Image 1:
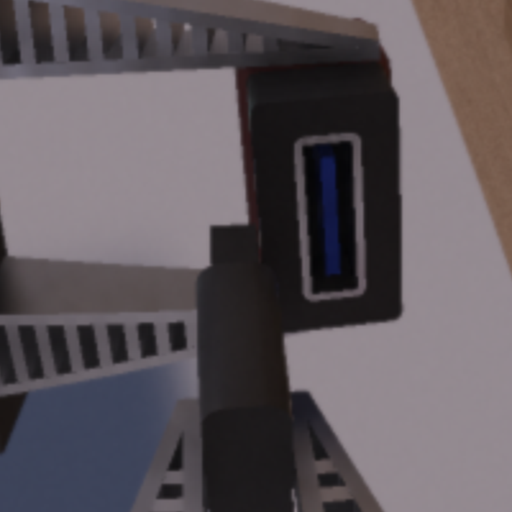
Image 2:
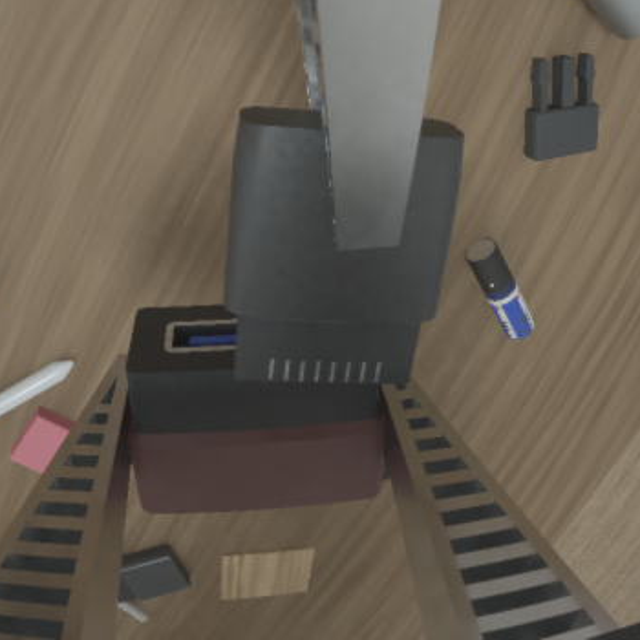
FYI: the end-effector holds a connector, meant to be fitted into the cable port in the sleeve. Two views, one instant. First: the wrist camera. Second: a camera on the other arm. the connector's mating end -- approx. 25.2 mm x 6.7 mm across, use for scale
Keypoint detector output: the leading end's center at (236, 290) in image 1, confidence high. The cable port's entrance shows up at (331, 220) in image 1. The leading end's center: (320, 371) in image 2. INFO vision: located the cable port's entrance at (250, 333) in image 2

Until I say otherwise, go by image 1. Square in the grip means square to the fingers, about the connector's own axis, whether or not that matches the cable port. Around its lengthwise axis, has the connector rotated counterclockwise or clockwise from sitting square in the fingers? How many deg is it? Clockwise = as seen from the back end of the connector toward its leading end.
Clockwise, 1 degree
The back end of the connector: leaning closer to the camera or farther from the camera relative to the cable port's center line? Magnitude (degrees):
Farther, 7 degrees
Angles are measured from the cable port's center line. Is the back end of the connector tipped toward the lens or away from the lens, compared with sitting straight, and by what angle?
Away from the lens, 7°
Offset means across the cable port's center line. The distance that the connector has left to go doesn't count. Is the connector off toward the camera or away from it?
away
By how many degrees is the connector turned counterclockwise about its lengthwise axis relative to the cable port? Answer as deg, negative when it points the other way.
-2
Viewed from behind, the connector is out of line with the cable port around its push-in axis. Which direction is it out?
Clockwise
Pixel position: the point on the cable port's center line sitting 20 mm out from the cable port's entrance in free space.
(350, 294)
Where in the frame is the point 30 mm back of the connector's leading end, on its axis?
(246, 438)
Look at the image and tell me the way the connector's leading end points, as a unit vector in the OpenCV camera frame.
[-0.08, -0.41, 0.91]
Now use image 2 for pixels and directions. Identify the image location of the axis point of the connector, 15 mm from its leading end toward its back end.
(332, 281)
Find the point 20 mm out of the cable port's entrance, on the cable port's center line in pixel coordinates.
(244, 222)
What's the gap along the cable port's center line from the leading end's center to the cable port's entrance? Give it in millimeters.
1.6 mm
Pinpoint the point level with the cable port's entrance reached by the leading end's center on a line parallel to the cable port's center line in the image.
(320, 379)
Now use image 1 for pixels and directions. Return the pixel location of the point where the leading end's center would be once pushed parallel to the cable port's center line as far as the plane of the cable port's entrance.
(235, 284)
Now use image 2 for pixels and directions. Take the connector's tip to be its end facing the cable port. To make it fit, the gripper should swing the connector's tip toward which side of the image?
Right
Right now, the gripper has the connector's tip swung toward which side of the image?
Left
